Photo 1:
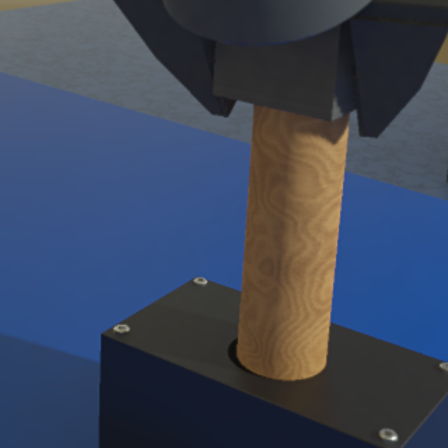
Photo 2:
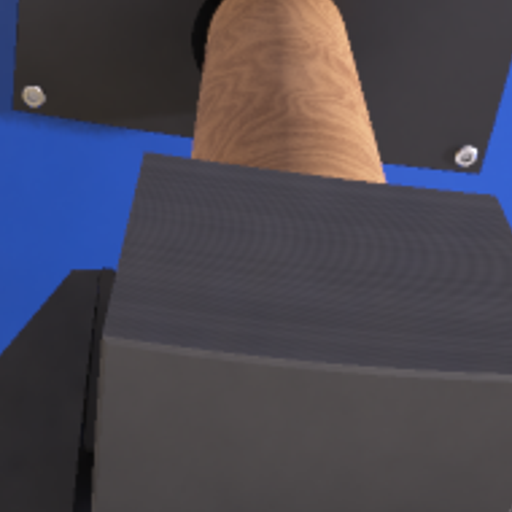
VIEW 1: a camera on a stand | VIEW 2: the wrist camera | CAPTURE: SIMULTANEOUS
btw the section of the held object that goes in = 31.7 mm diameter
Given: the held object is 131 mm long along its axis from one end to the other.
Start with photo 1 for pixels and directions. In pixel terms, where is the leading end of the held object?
(281, 356)
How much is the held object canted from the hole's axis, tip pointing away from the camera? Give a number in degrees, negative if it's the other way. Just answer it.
0.0
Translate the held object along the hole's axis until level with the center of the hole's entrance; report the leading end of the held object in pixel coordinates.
(281, 356)
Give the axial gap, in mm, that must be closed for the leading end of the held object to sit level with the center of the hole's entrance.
0.1 mm
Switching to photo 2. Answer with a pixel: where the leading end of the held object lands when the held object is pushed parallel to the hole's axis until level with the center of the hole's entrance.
(277, 42)
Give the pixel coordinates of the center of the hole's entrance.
(264, 42)
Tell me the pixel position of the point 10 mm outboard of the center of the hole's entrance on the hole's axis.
(264, 58)
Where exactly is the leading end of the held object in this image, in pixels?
(277, 42)
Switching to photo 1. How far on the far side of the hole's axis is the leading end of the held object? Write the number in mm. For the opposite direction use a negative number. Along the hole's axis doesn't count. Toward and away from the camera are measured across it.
-1.0
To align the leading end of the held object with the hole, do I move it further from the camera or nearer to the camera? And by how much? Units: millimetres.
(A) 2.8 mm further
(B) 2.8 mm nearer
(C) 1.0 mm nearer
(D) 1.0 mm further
D
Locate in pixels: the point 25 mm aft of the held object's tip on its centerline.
(286, 292)
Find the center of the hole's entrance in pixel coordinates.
(273, 354)
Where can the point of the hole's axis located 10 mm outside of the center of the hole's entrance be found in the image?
(275, 329)
